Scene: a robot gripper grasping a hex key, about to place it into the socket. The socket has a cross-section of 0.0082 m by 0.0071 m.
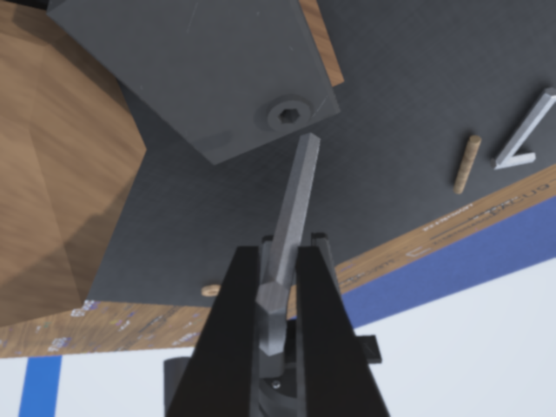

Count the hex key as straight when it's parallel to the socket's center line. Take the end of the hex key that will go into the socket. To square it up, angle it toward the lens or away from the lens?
Toward the lens

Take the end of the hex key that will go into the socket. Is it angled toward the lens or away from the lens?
Away from the lens

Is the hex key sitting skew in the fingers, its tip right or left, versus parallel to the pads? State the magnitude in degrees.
right, 11°

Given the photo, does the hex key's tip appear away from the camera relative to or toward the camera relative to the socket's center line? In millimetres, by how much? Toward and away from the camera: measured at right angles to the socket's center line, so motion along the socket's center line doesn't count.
toward, 1.5 mm

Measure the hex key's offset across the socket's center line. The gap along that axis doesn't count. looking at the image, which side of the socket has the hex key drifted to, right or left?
right

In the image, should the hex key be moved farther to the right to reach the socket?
No

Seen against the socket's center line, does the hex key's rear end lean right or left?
left

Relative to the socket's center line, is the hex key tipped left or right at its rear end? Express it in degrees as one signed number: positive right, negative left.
-17
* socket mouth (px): [289, 117]
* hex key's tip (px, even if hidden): [309, 141]
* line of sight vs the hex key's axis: 37°
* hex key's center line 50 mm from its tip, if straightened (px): [348, 287]
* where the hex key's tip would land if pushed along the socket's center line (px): [301, 110]
